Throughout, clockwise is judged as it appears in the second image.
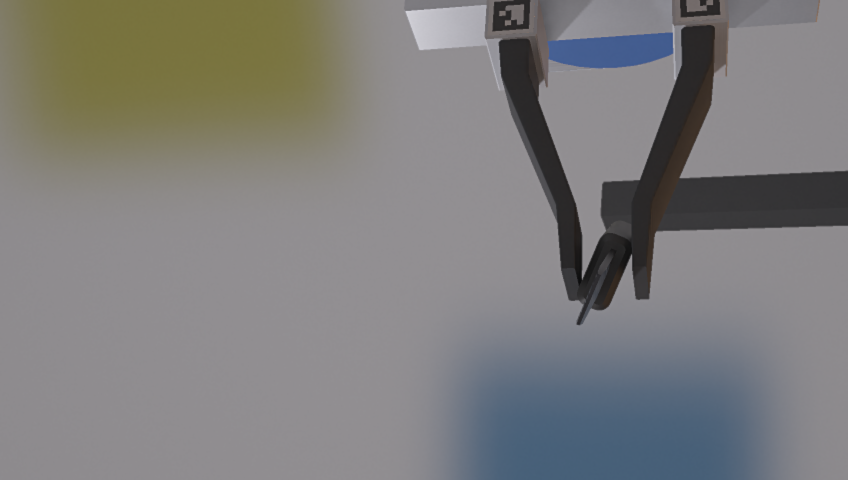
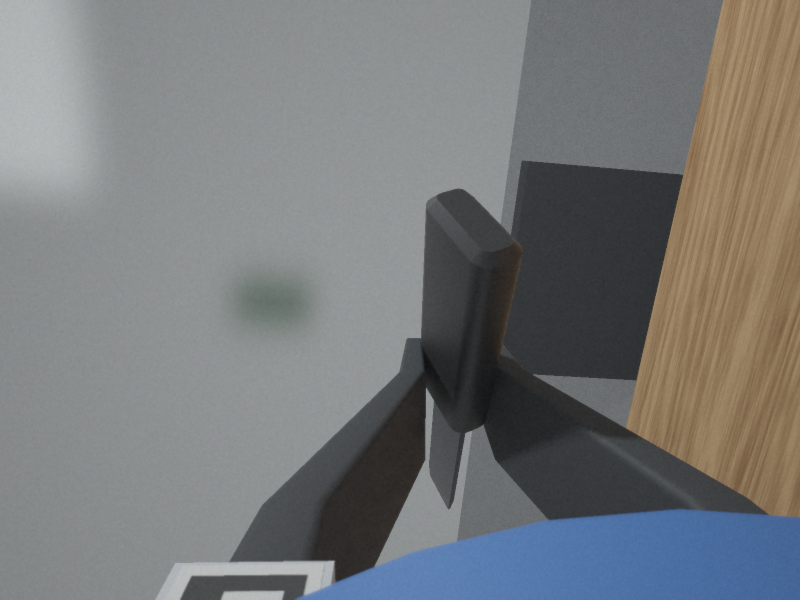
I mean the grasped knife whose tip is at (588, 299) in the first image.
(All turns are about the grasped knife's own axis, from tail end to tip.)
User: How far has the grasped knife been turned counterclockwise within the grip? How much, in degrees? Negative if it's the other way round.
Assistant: 25
